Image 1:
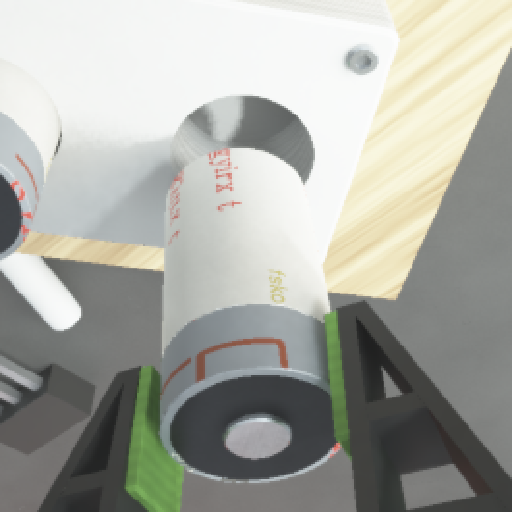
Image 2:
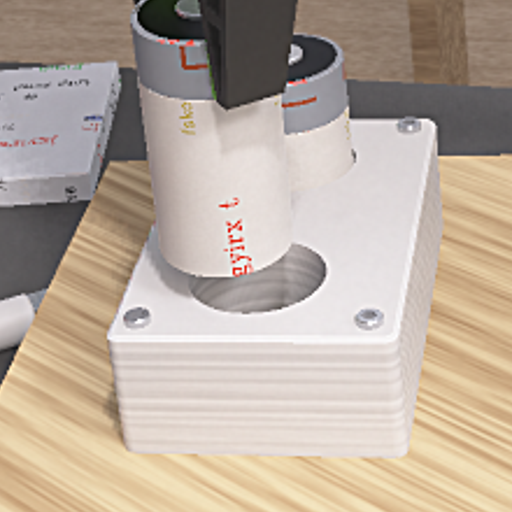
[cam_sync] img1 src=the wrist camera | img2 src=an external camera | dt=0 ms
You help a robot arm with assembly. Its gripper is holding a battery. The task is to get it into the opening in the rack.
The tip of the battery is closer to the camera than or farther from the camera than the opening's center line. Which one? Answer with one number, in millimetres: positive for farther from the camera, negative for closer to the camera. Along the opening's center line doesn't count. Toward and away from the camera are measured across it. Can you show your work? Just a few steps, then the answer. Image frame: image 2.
Image 2: leading end at [226, 240], opening at [257, 275]
Image 1: leading end at [236, 206], opening at [242, 158]
Let g be the gap along the axis, d the offset away from image 2's camera, and s the offset to the right in image 2
s ≈ -5.1 mm
In image 2 it looks 7.5 mm out along the axis: 0.86 g + 0.51 d = 7.5
In image 1 it looks -1.1 mm across the axis (right is positive): -1.0 d - 0.06 s = -1.1
Solving: g = 7.9 mm, d = 1.4 mm
So: 1.4
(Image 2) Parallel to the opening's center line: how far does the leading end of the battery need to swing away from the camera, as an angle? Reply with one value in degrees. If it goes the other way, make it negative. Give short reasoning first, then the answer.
If it were straight, the battery would be seen about 60° from end-on
It's seen about 57° from end-on
Its rear end leans 60 - 57 = 3° closer to the camera, so its leading end points farther from the camera
So: -3
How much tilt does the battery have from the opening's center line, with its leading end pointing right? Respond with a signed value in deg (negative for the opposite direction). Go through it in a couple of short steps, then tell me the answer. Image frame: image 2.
Leading end at [226, 240]
30 mm back along its center line: [211, 105]
If it were straight, that would be at [208, 101]
The difference has a component of 2.9 px right
At about 5.37 px/mm, that's 2.9 / 5.37 = 0.5 mm
Its rear end leans asin(0.5 / 30) = 1° that way, so its leading end points left
So: -1
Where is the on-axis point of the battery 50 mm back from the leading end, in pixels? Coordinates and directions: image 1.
[257, 432]
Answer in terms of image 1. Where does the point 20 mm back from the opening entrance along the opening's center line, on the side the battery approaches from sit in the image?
[242, 227]
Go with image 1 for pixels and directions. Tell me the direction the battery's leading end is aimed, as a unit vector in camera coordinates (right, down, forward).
[-0.07, -0.67, 0.74]
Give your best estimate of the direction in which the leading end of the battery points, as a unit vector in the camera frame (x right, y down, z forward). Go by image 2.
[0.10, 0.87, 0.48]
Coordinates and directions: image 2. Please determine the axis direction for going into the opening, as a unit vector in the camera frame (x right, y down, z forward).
[0.12, 0.90, 0.43]
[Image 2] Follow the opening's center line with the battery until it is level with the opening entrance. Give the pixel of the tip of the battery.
[231, 275]
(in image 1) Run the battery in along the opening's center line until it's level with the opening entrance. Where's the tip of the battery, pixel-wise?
[236, 181]
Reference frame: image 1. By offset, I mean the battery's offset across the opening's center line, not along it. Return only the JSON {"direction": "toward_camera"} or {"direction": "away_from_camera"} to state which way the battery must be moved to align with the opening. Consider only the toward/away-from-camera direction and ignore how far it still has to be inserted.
{"direction": "toward_camera"}
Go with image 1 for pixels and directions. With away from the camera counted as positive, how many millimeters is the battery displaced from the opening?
5.2 mm
